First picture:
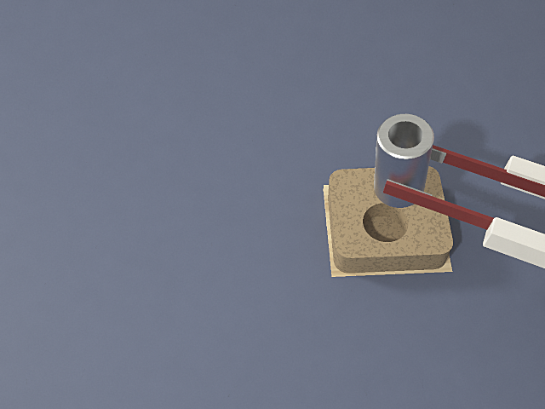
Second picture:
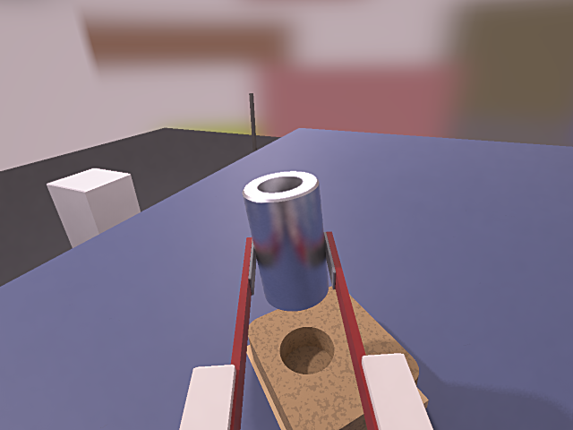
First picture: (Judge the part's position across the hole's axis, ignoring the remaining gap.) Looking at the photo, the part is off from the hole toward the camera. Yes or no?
Yes
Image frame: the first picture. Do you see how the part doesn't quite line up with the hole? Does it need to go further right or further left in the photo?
It needs to go further left.
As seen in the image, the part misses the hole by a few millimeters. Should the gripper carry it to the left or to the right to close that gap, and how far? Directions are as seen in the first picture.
To the left, 4 mm
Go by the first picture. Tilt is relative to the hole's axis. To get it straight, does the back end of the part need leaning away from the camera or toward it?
Away from the camera
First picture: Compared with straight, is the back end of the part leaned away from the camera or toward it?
Toward the camera
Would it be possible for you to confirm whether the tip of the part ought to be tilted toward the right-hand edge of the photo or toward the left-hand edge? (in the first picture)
It ought to be tilted toward the left-hand edge.
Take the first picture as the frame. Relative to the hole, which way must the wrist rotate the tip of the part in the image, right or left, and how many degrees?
Left, 3.5 degrees
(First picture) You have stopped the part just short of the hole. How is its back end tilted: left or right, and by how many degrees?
Left, 3.5°
